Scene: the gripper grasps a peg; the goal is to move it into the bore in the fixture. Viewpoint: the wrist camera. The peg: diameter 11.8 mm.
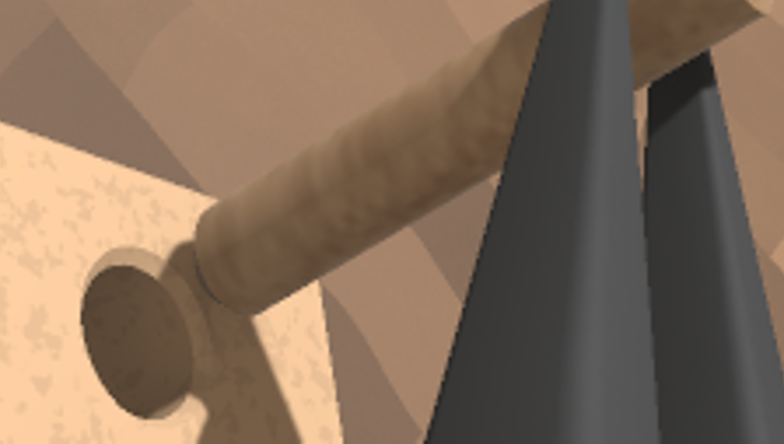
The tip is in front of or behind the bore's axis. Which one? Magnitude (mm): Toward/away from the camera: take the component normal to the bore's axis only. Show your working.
Tip at (220, 268), bore at (148, 334)
Gap along the axis ≈ 2.7 mm
Pushed straight in, it lands at (199, 280)
Its miss has a component of 69.4 px away from the viewer
Scale that way ≈ 6.51 px/mm
Offset = 69.4 / 6.51 = 10.7 mm
Answer: 10.7 mm behind
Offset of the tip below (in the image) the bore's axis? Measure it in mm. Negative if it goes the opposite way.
-1.9
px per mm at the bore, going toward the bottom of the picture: 10.6
